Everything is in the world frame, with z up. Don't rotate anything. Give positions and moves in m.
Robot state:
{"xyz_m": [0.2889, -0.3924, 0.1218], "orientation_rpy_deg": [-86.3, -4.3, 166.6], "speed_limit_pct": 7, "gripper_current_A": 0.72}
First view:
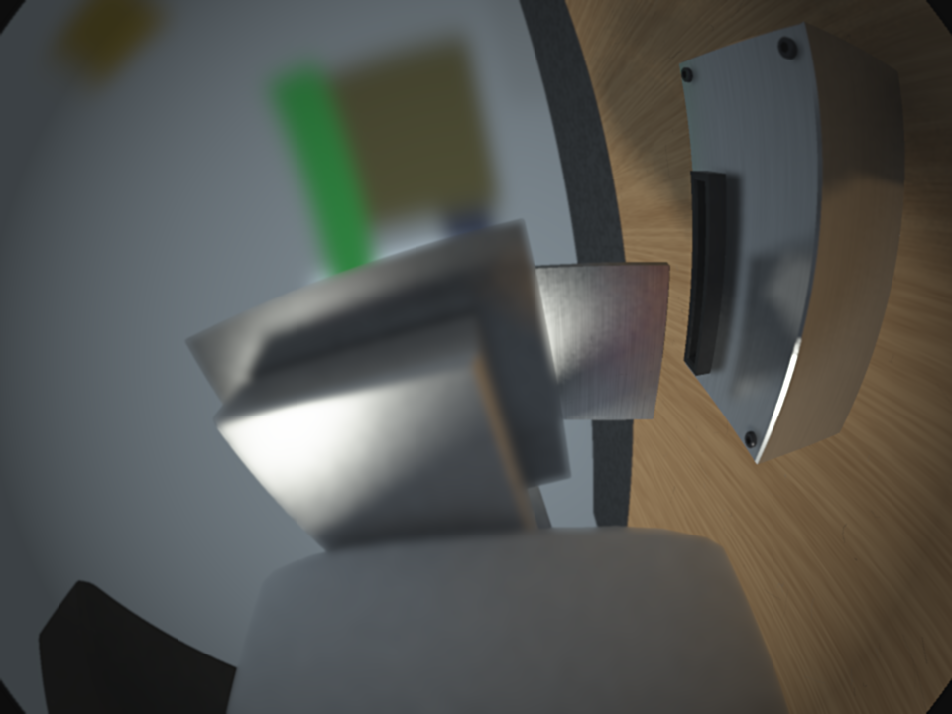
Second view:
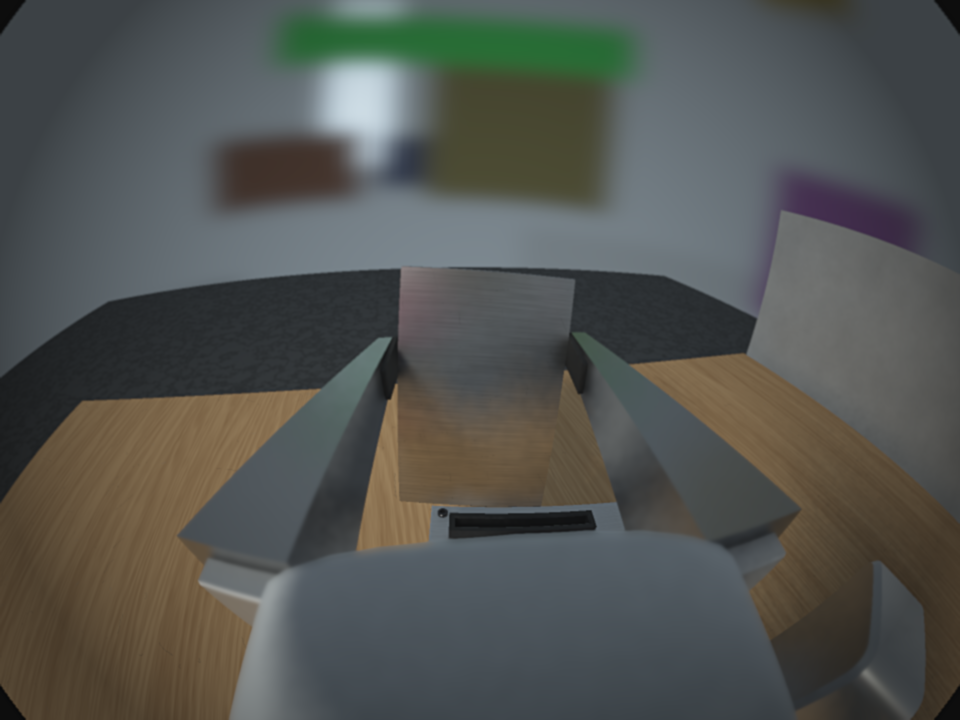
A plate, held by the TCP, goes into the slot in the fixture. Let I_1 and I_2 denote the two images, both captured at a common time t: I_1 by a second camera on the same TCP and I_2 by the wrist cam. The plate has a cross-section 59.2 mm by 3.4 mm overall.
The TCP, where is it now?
[0.2889, -0.3924, 0.1218]

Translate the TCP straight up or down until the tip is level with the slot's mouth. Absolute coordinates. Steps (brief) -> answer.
Now at [0.2889, -0.3924, 0.1218]
Move by [0.0000, 0.0000, -0.0114]
x: 0.2889 + 0.0000 = 0.2889
y: -0.3924 + 0.0000 = -0.3924
z: 0.1218 - 0.0114 = 0.1104
Answer: [0.2889, -0.3924, 0.1104]

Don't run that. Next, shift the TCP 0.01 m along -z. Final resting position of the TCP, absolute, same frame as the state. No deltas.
[0.2889, -0.3924, 0.1118]
